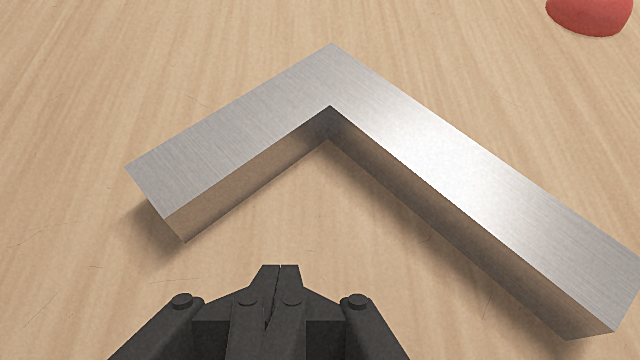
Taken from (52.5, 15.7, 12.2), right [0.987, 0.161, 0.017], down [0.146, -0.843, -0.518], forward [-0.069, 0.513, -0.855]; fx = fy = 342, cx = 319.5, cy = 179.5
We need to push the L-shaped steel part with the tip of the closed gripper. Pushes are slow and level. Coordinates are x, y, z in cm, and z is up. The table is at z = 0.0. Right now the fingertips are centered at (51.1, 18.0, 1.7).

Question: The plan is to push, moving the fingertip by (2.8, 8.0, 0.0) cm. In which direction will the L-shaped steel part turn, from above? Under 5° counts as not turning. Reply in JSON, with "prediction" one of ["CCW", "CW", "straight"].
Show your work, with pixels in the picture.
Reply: The push goes from (280, 289) to (388, 106).
In the picture, it goes mostly up.
The center of mass is at (363, 161). Projected to the push's height, it's at (365, 152).
The push's line passes through the center of mass.
Pushing up, through the center of mass, slides it with almost no turn.
Answer: {"prediction": "straight"}

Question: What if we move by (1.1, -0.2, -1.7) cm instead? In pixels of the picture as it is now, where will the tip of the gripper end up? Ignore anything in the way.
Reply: (316, 313)

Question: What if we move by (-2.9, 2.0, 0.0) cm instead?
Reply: (210, 214)
